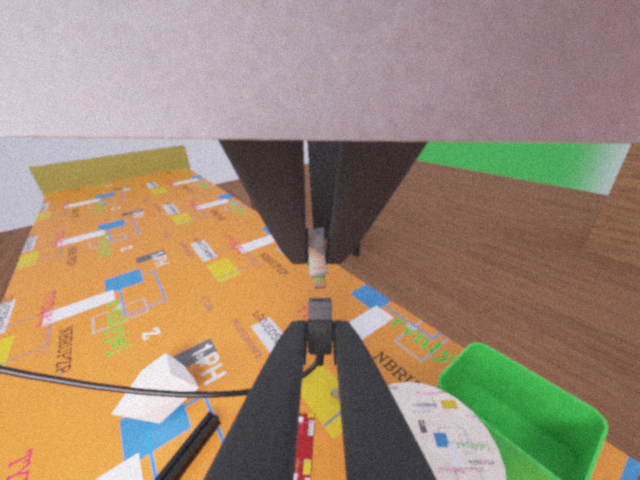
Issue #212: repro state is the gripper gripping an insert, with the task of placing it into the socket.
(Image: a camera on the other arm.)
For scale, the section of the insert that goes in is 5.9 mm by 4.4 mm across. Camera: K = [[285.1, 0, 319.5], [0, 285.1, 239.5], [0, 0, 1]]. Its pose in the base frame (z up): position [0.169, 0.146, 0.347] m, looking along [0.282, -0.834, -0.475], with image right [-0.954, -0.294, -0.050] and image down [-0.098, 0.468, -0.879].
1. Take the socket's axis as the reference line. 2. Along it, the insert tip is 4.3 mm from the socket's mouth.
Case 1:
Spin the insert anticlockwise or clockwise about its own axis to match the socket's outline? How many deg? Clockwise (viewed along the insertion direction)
Hard to tell from this view: probably between 17° clockwise and 21° anticlockwise. I'd look again from closer, or from another side.
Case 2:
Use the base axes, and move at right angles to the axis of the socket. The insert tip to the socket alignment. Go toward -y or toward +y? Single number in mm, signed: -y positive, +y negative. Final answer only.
-4.7
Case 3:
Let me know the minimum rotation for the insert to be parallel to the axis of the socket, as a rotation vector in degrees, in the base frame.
[1, -5, -2]
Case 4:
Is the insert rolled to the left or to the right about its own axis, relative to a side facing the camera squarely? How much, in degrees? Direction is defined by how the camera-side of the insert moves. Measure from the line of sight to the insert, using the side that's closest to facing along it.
Hard to tell from this view: probably between 17° left and 21° right. I'd look again from closer, or from another side.
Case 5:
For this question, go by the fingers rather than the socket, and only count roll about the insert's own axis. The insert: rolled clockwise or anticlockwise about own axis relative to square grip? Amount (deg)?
Unclear from this view: somewhere between 15° clockwise and 23° anticlockwise. I'd look again from closer, or from another side.
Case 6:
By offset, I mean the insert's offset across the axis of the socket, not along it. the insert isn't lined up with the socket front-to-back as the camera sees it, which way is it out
back, away from the camera
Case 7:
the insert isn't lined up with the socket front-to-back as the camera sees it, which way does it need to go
forward, toward the camera
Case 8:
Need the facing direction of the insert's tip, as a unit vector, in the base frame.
[-0.18, 0.42, -0.89]
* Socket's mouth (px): (319, 299)
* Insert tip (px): (319, 287)
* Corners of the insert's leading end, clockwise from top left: (313, 287), (325, 286), (326, 288), (313, 289)
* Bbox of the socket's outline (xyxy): [313, 298, 326, 300]
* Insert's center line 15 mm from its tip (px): (316, 256)
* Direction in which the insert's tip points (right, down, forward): [0.09, 1.00, 0.03]
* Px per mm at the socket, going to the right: 2.2
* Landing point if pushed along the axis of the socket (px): (319, 296)
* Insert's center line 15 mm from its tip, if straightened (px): (319, 256)
